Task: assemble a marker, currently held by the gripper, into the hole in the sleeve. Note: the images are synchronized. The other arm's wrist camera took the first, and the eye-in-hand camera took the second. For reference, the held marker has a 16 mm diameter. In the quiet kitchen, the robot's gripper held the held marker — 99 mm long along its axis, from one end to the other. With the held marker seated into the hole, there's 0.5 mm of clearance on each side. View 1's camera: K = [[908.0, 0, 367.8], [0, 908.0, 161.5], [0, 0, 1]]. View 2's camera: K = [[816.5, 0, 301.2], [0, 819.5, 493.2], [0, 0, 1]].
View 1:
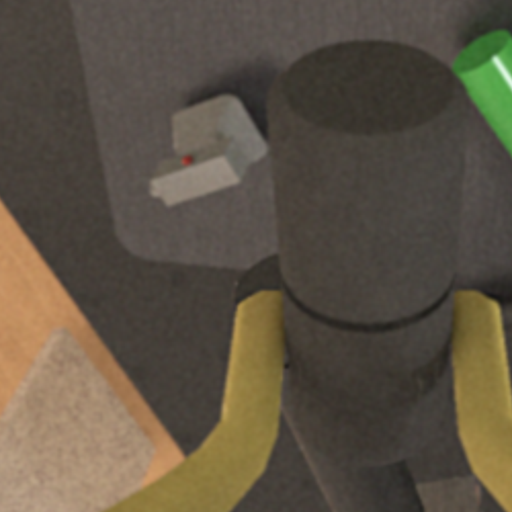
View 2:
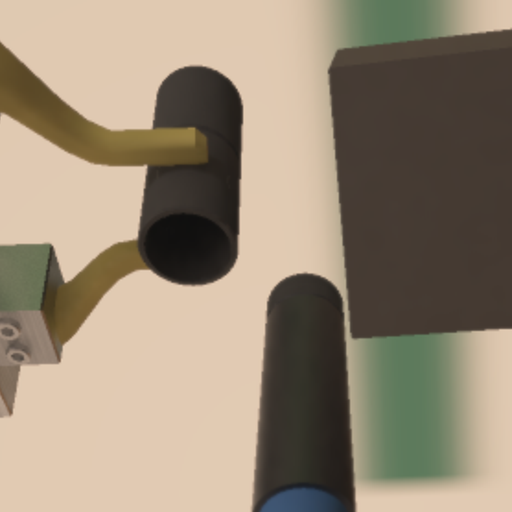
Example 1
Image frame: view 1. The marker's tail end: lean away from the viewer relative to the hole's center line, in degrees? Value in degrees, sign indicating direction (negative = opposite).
-3

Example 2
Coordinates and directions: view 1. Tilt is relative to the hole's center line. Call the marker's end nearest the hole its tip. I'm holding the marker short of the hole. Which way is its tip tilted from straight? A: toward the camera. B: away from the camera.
B

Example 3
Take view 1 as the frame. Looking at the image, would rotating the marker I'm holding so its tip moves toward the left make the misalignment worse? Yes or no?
Yes

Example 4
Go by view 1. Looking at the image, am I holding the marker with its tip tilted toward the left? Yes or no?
Yes

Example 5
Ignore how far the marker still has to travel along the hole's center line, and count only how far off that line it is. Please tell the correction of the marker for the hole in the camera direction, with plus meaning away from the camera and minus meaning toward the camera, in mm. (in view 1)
-24.1 mm

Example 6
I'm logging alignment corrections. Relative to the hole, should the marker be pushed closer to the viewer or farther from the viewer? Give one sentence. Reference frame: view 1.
It should be pushed closer to the viewer.

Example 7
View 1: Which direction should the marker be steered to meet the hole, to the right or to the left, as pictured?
It should be steered to the right.

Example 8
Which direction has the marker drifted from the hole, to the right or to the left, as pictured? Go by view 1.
It has drifted to the left.
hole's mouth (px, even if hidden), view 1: (368, 401)
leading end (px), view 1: (278, 283)
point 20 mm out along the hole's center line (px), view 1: (368, 488)
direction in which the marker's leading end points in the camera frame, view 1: [-0.26, -0.78, -0.57]
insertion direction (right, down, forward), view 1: [0.00, -0.79, -0.62]
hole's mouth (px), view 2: (188, 249)
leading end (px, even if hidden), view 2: (305, 306)
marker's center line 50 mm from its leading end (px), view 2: (304, 459)
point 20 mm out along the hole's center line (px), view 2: (181, 323)
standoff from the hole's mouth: 0.0020 m
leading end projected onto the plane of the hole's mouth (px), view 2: (305, 299)
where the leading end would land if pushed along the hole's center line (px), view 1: (277, 274)

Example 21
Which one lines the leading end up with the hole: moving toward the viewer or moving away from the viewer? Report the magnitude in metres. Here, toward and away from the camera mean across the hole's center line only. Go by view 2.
toward, 0.0120 m

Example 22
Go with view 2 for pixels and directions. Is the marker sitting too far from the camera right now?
Yes

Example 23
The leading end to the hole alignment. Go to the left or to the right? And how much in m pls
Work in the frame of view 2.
left, 0.0240 m
